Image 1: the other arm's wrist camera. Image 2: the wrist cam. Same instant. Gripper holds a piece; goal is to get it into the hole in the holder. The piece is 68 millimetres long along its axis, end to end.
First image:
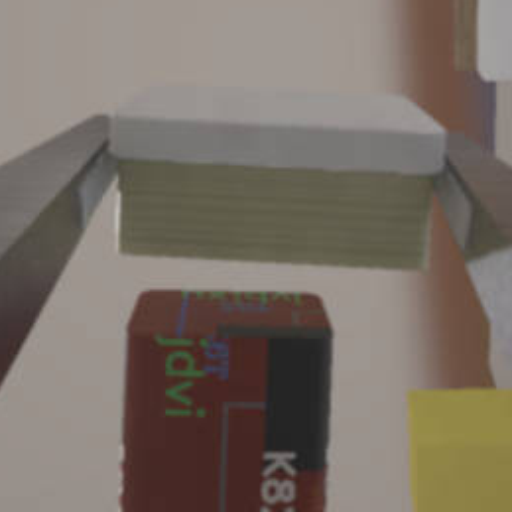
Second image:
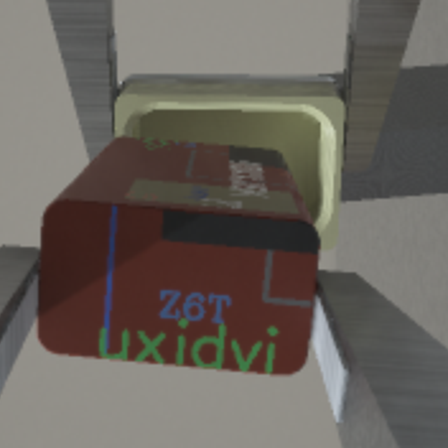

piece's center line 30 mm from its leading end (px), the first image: [224, 462]
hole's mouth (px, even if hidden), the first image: [272, 224]
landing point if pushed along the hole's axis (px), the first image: [234, 222]
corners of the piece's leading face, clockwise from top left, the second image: [108, 134], [287, 150], [276, 252], [101, 237]
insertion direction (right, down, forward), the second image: [0.06, -0.27, 0.96]
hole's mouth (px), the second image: [227, 174]
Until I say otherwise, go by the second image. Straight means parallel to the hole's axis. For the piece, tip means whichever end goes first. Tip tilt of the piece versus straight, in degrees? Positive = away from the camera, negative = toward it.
+5°
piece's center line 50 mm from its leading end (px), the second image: [181, 255]
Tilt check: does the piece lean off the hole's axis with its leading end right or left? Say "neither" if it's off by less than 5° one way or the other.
neither
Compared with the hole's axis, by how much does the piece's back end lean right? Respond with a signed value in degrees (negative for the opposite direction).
0
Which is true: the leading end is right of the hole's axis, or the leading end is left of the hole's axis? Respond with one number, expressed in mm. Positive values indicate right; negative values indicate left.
-7
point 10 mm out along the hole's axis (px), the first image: [269, 273]
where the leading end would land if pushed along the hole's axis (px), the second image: [196, 172]
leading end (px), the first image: [230, 311]
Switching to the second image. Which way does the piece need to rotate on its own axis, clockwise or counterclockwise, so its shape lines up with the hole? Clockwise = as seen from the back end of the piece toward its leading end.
counterclockwise
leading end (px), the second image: [193, 194]
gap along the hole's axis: 18 mm
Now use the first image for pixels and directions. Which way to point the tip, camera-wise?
Toward the camera.
